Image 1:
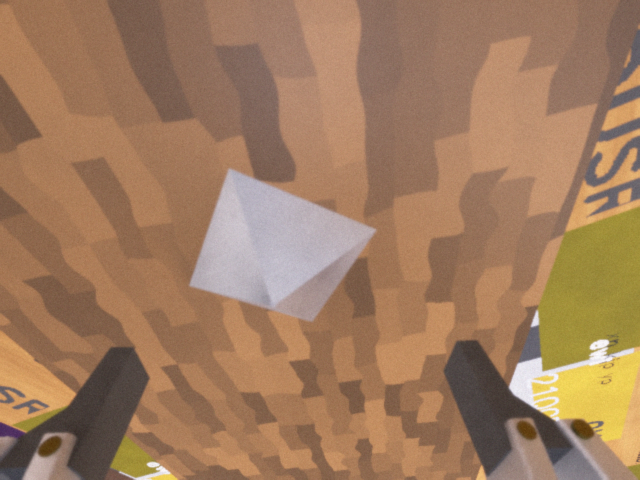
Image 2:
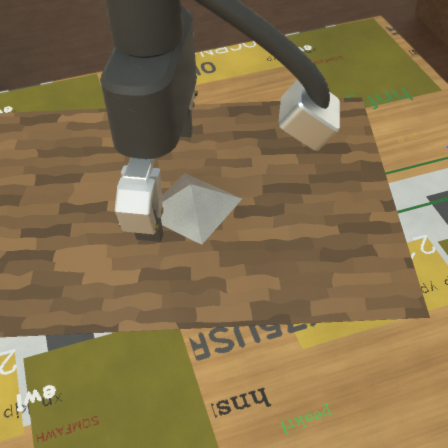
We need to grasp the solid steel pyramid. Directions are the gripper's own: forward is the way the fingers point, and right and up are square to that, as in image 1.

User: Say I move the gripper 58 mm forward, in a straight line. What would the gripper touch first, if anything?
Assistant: The table
